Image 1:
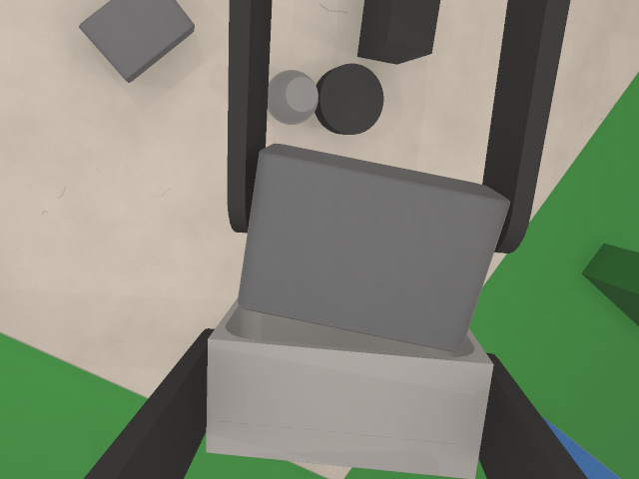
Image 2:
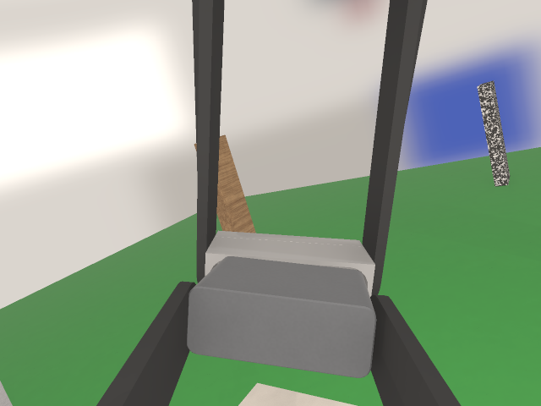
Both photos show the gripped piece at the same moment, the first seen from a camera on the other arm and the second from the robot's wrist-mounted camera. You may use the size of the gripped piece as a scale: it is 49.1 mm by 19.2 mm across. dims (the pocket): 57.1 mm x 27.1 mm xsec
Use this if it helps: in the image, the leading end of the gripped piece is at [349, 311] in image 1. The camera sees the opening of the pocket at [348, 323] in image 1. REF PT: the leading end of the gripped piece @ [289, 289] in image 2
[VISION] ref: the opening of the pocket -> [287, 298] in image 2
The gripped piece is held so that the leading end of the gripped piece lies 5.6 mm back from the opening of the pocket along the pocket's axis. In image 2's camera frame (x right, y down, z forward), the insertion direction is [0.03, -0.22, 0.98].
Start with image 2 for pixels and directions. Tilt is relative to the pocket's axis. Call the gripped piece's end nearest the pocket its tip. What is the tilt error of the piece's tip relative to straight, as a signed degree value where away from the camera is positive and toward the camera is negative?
+6°

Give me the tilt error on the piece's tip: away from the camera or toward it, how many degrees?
Away from the camera, 6°

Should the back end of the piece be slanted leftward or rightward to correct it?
It should be slanted rightward.

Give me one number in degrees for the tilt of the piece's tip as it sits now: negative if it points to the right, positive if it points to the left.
-7°

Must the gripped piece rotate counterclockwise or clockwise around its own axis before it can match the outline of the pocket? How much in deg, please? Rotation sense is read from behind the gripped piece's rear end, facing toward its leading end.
0°

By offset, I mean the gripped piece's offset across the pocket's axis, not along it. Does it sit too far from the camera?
No.

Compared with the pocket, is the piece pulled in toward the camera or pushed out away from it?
Pulled in
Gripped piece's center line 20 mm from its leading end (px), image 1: [368, 228]
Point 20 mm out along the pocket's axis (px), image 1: [355, 243]
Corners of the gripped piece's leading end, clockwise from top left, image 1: [253, 274], [446, 313], [465, 355], [233, 308]
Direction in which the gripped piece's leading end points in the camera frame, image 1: [-0.19, 0.93, 0.30]
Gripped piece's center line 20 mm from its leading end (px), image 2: [282, 312]
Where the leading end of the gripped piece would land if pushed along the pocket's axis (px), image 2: [289, 282]
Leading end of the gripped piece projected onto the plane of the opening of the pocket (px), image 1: [347, 333]
